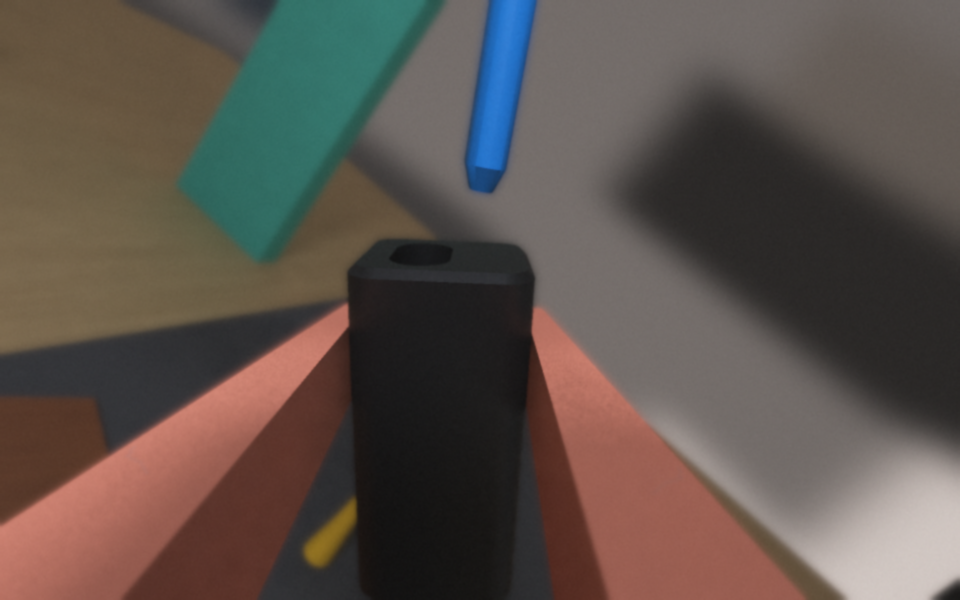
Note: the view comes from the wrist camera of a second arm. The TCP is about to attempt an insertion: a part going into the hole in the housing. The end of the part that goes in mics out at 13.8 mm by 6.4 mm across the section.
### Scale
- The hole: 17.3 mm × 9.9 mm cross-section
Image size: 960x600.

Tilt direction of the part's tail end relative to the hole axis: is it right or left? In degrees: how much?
Right, 7.3°
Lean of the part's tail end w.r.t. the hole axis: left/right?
Right
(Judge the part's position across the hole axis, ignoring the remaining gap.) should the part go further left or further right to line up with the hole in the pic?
further left
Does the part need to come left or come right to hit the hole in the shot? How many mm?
Left, 9.3 mm
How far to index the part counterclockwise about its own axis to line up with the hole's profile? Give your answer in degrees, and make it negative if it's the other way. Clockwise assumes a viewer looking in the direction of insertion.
-5.3
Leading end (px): (480, 189)
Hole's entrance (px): (422, 253)
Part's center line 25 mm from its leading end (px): (508, 21)
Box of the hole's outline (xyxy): [389, 243, 453, 266]
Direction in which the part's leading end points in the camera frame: [-0.17, 0.94, 0.30]
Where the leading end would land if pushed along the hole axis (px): (477, 255)
